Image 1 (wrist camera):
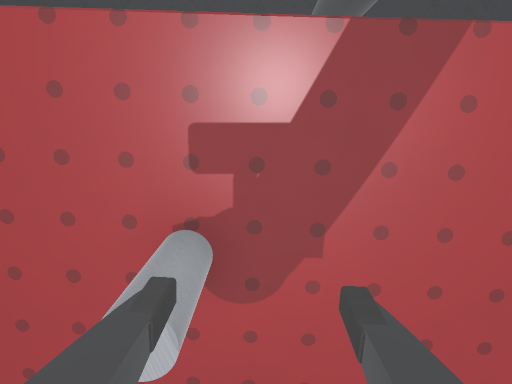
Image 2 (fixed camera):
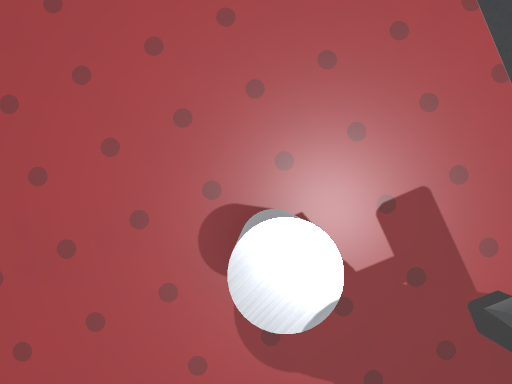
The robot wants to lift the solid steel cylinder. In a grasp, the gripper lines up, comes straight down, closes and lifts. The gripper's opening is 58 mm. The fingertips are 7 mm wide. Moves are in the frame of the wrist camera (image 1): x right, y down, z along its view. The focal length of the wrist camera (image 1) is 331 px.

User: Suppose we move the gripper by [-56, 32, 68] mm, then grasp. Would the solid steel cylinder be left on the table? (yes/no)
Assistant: no

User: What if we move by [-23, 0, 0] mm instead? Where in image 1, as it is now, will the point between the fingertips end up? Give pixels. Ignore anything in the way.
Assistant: [193, 294]

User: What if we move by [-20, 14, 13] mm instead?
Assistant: [207, 319]

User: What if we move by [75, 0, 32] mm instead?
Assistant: [421, 272]

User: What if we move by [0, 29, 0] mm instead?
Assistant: [257, 376]
